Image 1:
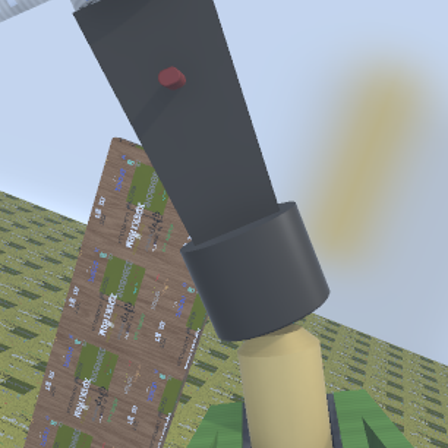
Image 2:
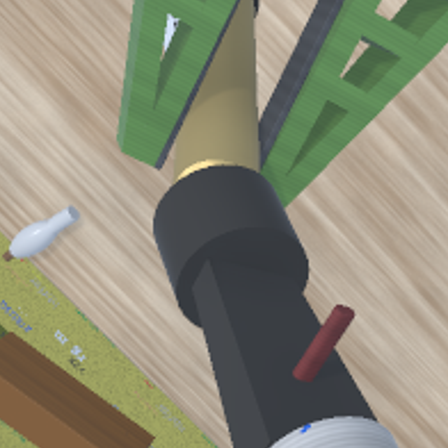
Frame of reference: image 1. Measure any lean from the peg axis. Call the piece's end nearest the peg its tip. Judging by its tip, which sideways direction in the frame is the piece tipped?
Right
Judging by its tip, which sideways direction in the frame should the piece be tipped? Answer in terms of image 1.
Left
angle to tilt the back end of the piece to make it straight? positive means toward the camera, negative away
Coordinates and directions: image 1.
-4.7°
